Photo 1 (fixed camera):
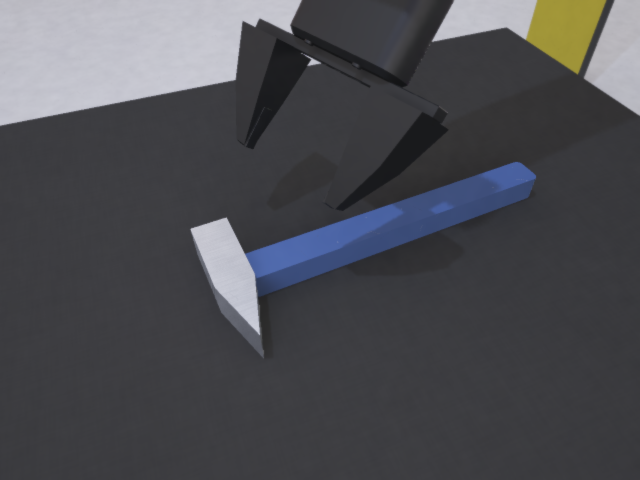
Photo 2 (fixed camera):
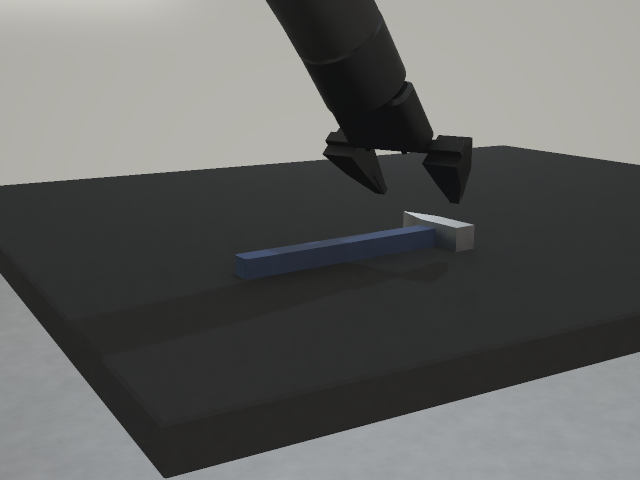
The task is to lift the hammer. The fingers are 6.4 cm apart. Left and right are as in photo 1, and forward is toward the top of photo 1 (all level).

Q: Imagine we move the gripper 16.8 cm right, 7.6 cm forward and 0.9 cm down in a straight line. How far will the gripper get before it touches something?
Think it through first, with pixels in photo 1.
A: Path of the gripper's tip: [285, 174] to [548, 108]
Height above the table: 5.1 cm to 4.2 cm
Nothing is in the way.
Answer: All the way
